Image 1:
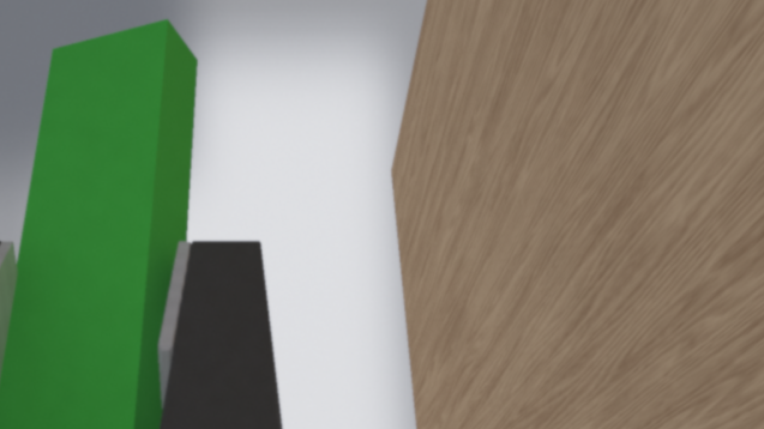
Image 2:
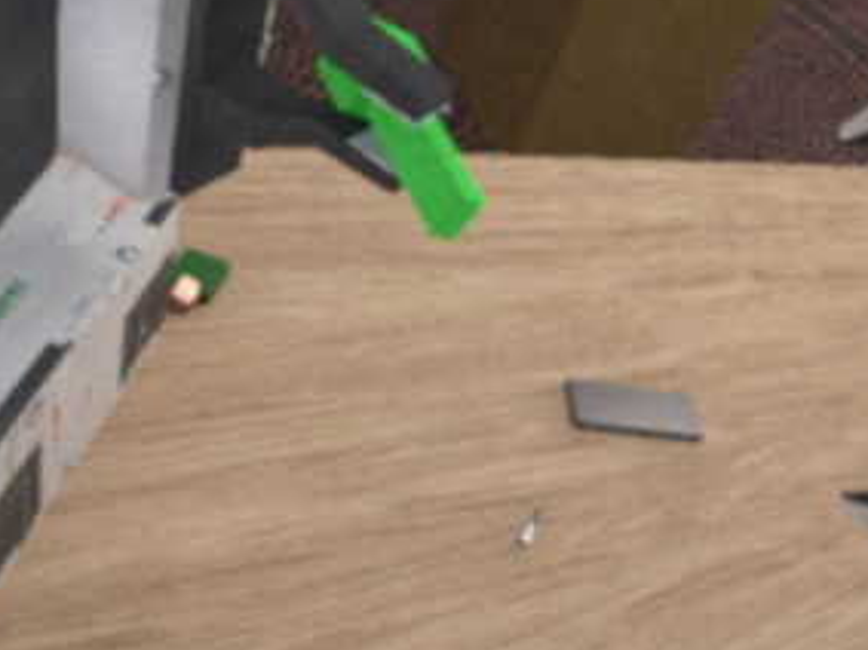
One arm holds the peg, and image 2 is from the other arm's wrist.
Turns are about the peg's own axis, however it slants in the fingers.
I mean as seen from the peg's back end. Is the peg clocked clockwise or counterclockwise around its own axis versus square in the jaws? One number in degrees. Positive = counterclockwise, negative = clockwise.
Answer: 21

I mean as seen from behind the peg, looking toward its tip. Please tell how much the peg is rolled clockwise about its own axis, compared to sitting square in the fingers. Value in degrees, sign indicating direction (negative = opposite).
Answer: -21

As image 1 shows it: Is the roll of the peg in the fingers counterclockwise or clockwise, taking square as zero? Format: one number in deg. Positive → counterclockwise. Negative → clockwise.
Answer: 21

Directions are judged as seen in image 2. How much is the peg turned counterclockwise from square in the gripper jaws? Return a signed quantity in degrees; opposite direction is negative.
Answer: -21
